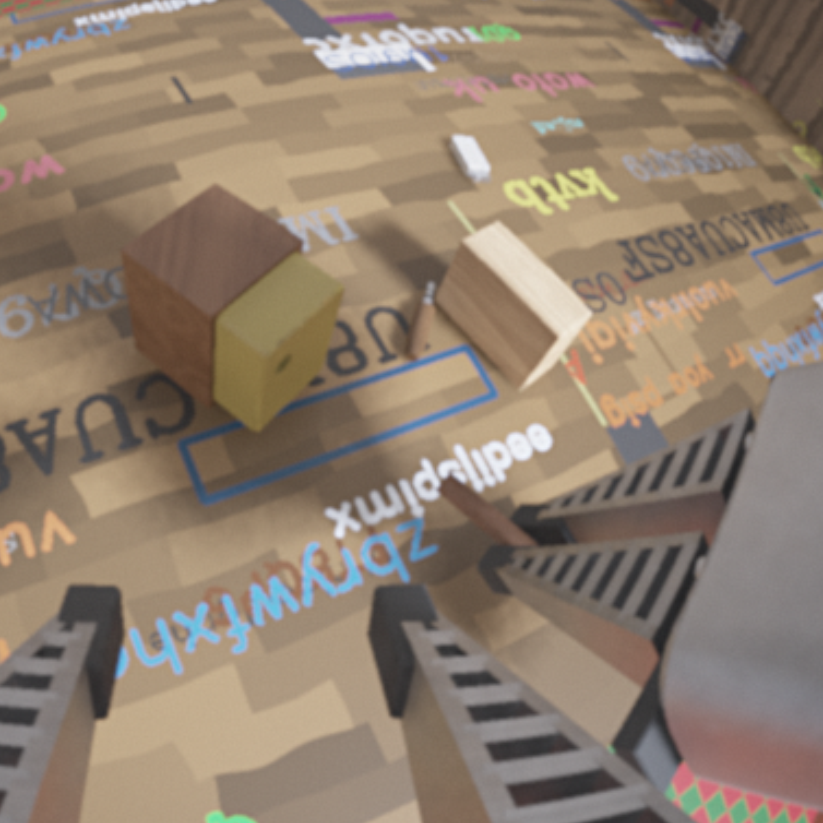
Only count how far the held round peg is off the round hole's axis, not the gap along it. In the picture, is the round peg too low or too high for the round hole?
It's too high in the picture.
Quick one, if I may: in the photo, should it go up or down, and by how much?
Down, 2.5 mm
